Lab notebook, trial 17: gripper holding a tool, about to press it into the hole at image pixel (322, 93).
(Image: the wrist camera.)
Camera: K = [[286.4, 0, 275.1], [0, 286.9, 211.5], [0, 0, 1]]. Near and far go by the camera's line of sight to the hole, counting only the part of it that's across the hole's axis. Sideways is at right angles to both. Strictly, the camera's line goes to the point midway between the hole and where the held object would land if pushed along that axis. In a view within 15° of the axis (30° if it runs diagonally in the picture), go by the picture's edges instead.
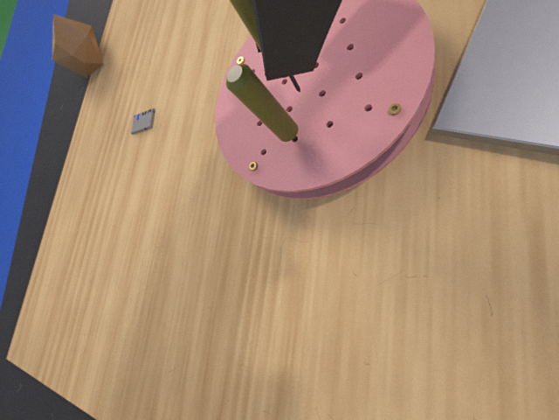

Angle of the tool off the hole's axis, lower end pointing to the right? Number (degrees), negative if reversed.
-4
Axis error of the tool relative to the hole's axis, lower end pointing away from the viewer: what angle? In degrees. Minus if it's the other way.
8
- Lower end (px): (300, 92)
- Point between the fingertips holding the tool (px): (283, 59)
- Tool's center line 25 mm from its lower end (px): (281, 57)
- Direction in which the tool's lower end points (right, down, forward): [0.37, 0.15, 0.92]
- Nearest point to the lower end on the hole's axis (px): (316, 82)
